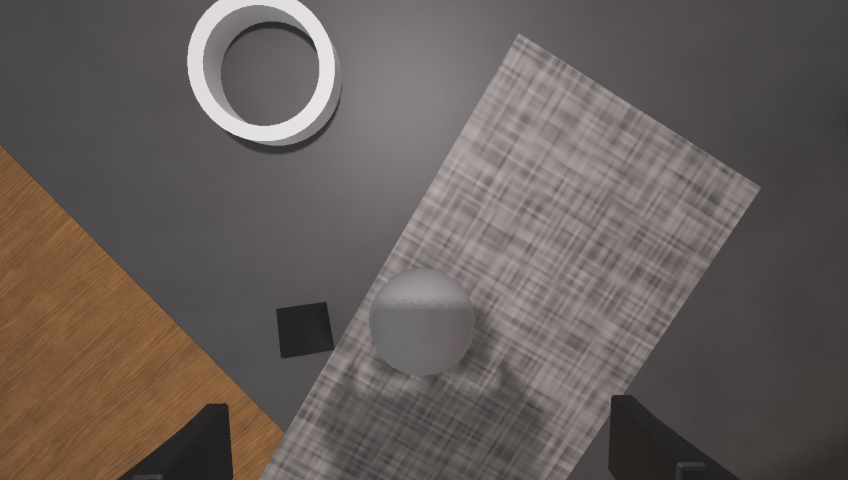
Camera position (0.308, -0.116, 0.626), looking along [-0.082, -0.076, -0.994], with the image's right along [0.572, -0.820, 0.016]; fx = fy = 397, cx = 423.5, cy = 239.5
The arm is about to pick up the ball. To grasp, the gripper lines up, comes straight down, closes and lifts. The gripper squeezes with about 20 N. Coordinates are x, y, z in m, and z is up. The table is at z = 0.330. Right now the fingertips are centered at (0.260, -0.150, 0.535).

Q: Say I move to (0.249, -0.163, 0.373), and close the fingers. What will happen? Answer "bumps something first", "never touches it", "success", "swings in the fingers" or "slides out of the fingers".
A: success
